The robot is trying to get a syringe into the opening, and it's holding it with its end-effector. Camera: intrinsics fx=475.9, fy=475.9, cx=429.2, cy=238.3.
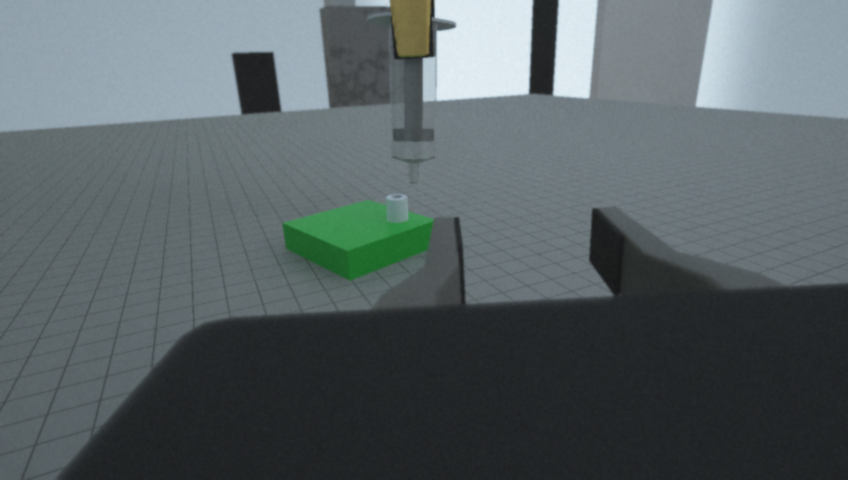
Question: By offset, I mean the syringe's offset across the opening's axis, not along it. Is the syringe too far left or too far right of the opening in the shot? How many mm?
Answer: Right, 9.1 mm

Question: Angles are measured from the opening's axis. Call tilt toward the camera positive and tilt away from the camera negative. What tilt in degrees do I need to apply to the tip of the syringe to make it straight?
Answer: -6.2°

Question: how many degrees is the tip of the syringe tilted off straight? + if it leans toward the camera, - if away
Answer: +6.2°

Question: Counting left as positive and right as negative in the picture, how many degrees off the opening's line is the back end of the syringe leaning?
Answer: -2.4°

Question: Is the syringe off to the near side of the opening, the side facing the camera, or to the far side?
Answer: far

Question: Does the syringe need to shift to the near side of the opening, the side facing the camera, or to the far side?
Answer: near
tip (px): [413, 183]
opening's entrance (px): [396, 196]
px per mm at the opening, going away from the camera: 0.6
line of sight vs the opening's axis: 74.5°
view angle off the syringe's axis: 82.3°
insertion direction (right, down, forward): [0.03, 0.93, 0.35]

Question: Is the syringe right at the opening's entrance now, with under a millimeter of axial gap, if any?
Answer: yes
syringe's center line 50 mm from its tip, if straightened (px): [409, 85]
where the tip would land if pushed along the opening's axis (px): [413, 183]
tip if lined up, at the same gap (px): [396, 195]
